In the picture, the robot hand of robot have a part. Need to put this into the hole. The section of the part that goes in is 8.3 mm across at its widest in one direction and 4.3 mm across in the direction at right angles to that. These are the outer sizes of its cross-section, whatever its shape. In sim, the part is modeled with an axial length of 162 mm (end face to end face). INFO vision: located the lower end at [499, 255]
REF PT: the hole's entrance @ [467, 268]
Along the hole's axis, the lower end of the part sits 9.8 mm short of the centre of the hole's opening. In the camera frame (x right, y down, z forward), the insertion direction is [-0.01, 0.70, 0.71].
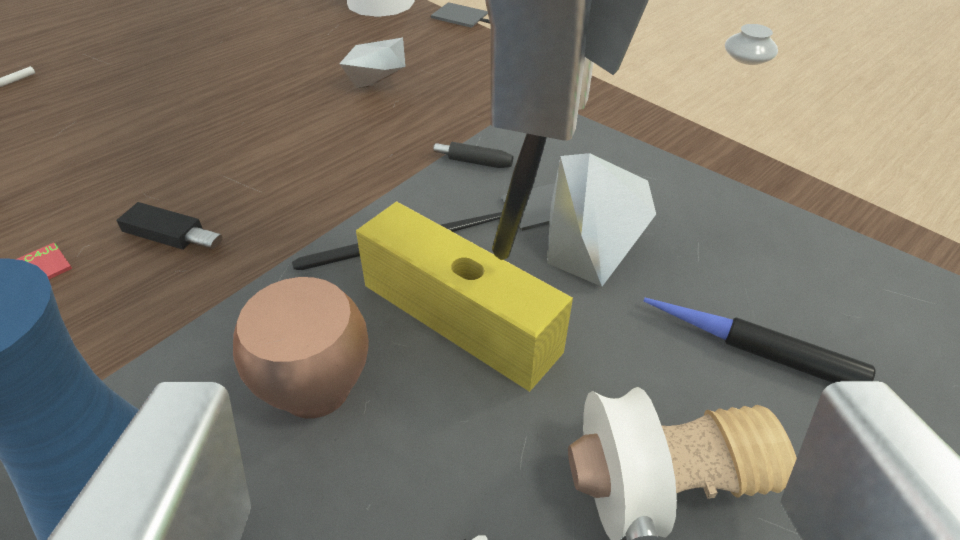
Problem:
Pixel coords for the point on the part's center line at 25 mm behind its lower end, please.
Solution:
[508, 227]
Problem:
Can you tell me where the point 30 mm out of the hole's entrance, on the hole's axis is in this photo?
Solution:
[467, 216]
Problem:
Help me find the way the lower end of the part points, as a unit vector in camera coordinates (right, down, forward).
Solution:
[-0.11, 0.42, 0.90]
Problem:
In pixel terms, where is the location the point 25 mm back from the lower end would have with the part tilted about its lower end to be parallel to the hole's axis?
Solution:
[501, 210]
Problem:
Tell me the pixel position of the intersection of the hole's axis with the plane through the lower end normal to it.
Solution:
[467, 252]
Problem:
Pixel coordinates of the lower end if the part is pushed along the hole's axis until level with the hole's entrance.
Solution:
[498, 272]
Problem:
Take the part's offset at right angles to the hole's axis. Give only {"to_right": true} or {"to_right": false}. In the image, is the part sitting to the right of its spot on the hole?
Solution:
{"to_right": true}
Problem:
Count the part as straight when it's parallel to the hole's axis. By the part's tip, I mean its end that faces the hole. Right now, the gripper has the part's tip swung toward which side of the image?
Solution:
Left
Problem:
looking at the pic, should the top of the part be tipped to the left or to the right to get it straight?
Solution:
left
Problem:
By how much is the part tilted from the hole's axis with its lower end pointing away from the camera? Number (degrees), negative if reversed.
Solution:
20
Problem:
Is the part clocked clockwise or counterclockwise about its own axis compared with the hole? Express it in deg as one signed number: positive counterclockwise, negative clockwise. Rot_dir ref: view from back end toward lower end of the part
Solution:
2
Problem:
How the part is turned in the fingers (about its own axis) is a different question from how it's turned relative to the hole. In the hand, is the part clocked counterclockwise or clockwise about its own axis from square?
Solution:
Clockwise
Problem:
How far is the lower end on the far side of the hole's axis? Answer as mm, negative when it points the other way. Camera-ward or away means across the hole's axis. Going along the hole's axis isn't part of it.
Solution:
-2
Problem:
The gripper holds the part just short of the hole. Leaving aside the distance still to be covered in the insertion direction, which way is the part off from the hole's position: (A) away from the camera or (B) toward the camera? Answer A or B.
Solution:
B
